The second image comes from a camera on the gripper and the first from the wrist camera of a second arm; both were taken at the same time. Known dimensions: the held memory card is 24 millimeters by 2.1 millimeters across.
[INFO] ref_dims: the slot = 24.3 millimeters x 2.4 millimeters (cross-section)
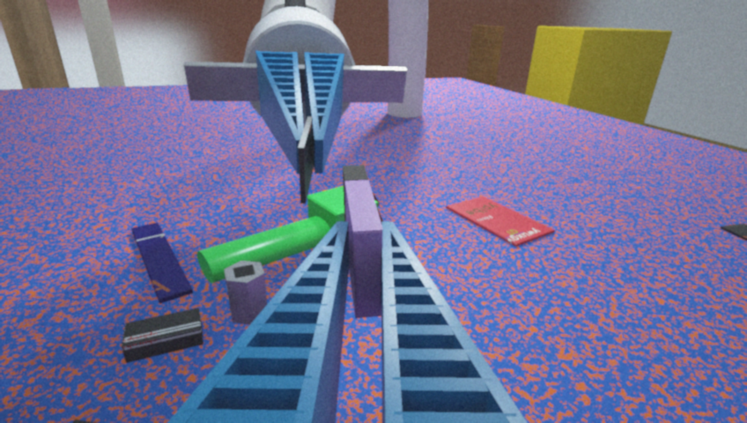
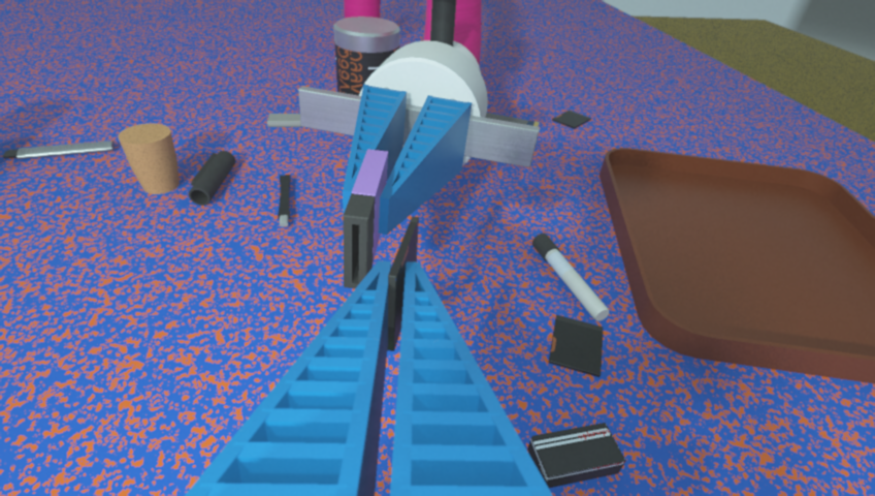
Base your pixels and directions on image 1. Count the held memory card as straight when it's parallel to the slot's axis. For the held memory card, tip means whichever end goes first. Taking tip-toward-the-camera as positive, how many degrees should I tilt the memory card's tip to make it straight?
5 degrees
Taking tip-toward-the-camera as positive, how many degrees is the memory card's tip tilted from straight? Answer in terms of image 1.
-5 degrees
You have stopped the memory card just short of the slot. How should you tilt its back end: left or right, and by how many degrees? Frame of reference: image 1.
Left, 6°
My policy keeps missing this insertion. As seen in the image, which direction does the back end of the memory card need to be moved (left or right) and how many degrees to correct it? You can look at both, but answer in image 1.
Left, 6 degrees
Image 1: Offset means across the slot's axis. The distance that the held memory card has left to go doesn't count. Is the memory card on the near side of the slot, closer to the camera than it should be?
Yes
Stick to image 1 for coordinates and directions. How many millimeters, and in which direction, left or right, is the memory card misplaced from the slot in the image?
18.9 mm, left
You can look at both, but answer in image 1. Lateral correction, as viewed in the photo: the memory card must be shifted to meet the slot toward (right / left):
Right
